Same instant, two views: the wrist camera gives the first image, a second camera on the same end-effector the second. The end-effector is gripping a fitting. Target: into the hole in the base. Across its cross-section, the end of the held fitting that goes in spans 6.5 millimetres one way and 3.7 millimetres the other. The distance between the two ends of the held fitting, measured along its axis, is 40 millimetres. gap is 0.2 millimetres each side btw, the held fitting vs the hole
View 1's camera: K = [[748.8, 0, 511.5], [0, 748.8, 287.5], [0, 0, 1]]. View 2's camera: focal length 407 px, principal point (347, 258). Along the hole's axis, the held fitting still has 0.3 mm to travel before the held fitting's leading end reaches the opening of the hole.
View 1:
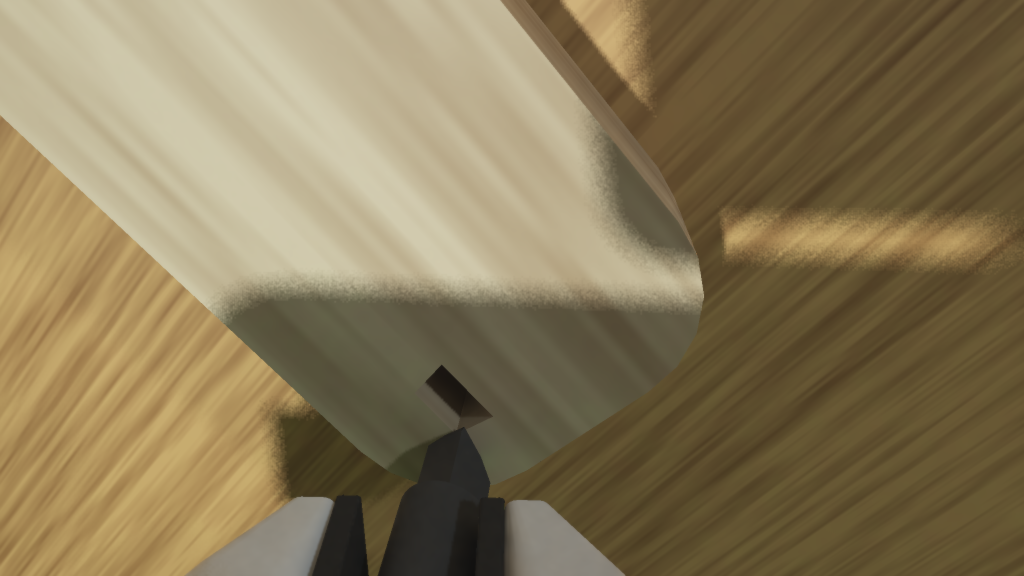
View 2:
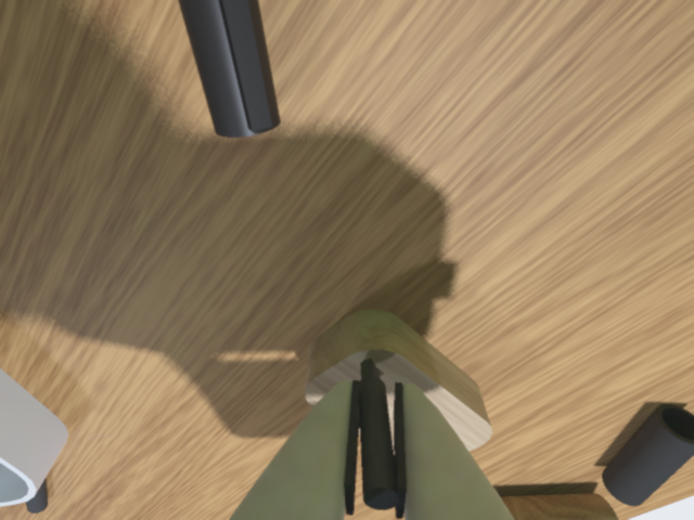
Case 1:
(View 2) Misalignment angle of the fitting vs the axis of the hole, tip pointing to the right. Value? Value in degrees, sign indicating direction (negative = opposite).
-1
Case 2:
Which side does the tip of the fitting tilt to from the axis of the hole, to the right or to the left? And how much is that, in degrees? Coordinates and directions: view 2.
left, 1°
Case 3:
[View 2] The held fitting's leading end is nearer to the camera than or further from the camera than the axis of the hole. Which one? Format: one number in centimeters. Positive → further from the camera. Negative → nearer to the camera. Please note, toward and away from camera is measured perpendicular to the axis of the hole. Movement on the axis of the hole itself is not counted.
-0.45
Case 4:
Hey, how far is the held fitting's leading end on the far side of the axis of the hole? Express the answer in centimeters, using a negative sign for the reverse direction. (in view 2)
-0.45
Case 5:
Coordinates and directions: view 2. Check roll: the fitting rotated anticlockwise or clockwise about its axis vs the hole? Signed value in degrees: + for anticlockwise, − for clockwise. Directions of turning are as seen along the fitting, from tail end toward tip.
-19
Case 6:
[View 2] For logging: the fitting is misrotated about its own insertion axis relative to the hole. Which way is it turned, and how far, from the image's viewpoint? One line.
clockwise 19 degrees
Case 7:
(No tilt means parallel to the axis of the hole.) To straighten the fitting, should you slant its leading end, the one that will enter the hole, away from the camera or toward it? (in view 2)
toward
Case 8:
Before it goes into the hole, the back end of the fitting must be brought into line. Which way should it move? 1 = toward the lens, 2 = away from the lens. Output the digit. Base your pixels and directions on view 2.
2
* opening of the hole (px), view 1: (451, 402)
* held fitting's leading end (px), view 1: (462, 445)
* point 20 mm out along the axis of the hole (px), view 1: (406, 561)
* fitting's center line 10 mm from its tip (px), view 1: (443, 525)
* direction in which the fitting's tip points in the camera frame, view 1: [0.10, -0.49, 0.87]
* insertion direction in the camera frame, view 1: [0.08, -0.41, 0.91]
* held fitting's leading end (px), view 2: (369, 362)
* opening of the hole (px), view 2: (373, 371)
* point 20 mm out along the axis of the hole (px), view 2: (377, 433)
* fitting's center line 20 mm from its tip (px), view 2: (374, 420)
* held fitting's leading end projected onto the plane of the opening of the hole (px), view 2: (369, 362)
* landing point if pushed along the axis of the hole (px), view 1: (462, 443)
